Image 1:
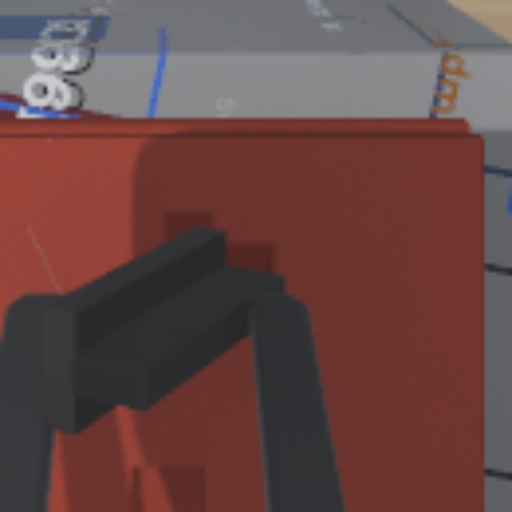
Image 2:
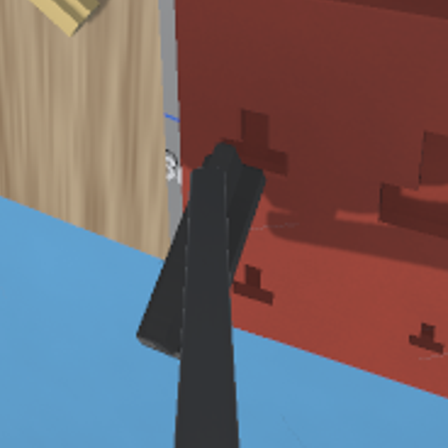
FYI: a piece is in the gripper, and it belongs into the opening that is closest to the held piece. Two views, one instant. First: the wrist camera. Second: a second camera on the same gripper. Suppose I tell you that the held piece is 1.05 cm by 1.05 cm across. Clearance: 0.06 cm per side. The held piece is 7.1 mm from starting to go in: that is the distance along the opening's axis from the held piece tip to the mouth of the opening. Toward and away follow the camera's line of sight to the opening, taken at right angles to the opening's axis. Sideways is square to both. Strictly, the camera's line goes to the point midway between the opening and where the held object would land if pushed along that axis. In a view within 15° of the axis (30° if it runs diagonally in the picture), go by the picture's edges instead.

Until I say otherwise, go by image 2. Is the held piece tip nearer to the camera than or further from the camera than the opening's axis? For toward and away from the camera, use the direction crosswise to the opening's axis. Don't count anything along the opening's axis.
nearer
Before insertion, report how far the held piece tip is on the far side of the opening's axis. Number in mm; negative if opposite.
-1.4
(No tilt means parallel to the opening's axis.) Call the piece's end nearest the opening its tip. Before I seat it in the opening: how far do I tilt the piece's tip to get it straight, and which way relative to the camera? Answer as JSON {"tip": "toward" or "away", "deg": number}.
{"tip": "away", "deg": 28}
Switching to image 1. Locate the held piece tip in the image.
(242, 281)
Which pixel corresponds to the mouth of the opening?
(220, 267)
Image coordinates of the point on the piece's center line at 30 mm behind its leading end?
(91, 379)
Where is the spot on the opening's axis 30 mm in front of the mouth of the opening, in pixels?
(236, 388)
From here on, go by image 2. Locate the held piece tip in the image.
(233, 156)
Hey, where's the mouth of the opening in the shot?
(253, 142)
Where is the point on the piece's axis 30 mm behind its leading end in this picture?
(163, 345)
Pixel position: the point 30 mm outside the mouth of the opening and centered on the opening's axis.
(183, 267)
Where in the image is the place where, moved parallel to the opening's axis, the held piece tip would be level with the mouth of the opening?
(247, 131)
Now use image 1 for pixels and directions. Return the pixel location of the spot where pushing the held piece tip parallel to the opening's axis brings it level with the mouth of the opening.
(238, 258)
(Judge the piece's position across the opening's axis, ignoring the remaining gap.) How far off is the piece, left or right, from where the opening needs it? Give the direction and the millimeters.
2.2 mm right
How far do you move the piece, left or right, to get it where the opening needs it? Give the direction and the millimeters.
2.2 mm left
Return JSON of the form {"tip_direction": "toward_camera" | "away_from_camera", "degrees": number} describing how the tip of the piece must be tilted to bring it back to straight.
{"tip_direction": "toward_camera", "degrees": 8}
